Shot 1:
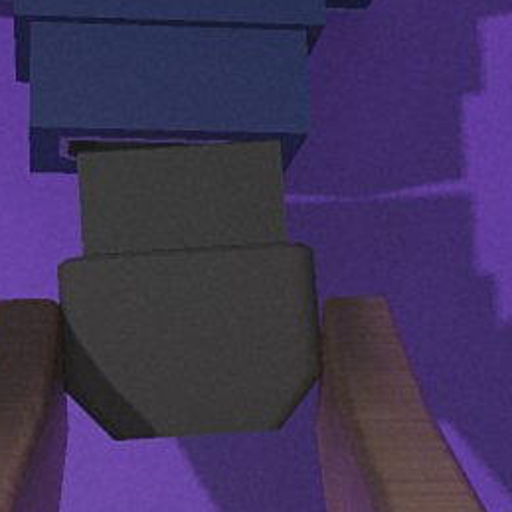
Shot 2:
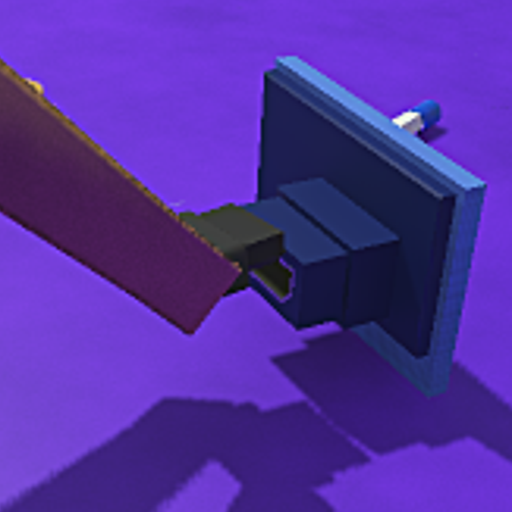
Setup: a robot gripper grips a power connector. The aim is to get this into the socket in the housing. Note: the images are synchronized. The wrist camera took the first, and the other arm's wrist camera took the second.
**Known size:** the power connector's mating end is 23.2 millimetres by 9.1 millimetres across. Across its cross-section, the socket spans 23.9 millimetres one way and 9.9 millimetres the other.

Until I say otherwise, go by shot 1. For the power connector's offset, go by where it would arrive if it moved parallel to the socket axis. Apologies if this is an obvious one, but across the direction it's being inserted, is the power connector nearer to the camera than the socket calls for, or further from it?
nearer

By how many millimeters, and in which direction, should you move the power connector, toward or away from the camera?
11 mm away from the camera

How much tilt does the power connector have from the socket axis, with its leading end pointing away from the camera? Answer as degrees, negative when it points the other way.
-6

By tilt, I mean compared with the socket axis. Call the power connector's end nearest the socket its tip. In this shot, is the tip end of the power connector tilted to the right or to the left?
It's tilted to the left.

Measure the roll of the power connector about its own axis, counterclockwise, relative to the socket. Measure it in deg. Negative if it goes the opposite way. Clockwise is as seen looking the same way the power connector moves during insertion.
6

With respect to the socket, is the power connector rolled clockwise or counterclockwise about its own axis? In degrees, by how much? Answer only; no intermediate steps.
Counterclockwise, 6 deg
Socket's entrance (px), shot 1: (163, 153)
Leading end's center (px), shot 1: (178, 153)
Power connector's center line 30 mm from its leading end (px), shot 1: (195, 410)
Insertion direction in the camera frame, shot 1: [-0.01, -0.97, 0.23]
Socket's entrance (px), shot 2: (266, 267)
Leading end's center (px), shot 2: (259, 233)
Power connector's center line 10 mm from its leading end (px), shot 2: (225, 245)
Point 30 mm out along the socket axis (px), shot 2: (161, 292)
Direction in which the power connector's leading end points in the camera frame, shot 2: [0.82, -0.39, 0.41]
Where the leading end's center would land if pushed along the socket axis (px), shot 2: (270, 230)
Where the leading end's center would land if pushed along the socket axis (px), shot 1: (178, 126)

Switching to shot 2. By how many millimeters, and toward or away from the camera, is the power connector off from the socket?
7 mm toward the camera.

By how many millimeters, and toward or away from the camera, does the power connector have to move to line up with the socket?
7 mm away from the camera.
